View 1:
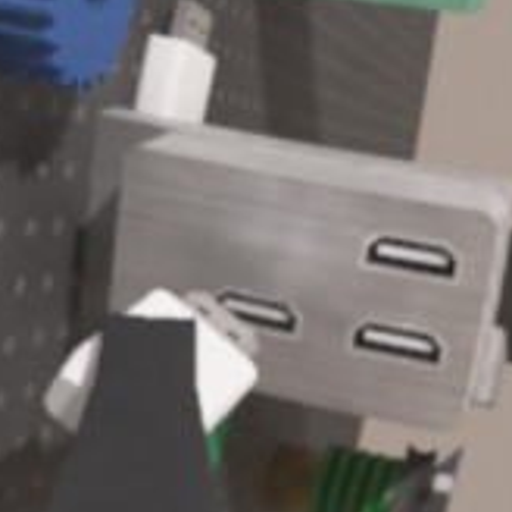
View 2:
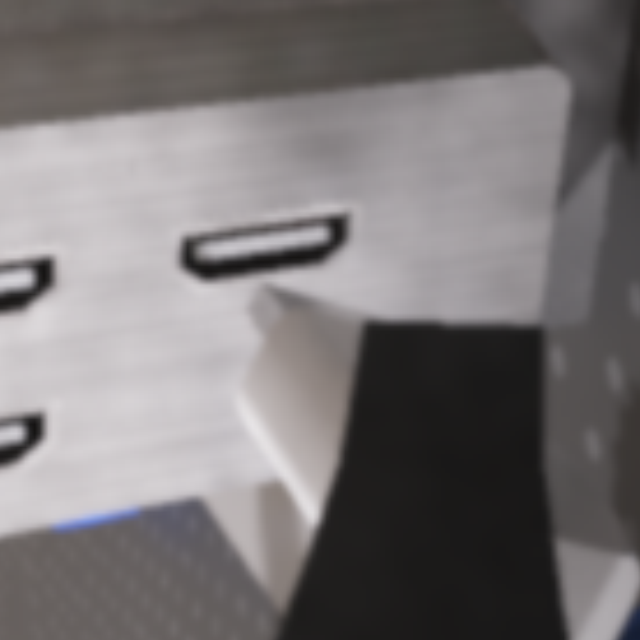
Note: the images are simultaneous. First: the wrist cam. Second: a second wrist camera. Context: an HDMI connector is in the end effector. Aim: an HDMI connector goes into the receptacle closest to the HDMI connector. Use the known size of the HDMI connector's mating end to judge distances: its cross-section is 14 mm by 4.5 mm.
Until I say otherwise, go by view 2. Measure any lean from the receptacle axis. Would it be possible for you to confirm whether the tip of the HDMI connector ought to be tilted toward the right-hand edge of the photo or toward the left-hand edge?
It ought to be tilted toward the right-hand edge.
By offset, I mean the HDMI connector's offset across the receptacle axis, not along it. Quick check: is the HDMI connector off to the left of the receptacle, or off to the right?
It's off to the right.
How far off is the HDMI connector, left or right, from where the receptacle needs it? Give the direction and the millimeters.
1.5 mm right
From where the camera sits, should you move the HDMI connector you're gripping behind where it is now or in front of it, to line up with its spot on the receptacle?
In front
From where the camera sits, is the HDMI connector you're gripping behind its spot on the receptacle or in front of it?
Behind
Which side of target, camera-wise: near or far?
Far.
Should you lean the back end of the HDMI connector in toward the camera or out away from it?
away
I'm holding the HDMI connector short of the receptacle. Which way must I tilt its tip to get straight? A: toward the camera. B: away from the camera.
A
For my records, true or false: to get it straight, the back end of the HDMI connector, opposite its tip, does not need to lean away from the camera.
False
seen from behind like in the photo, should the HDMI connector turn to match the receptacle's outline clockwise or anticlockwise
anticlockwise
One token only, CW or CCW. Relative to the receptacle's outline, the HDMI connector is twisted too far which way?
CW
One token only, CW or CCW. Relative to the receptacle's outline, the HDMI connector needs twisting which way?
CCW
